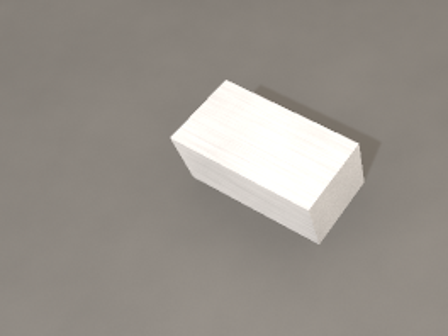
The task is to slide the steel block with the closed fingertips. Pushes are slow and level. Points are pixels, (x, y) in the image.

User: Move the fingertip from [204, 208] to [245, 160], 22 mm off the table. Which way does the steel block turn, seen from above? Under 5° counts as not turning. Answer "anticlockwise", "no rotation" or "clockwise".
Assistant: clockwise
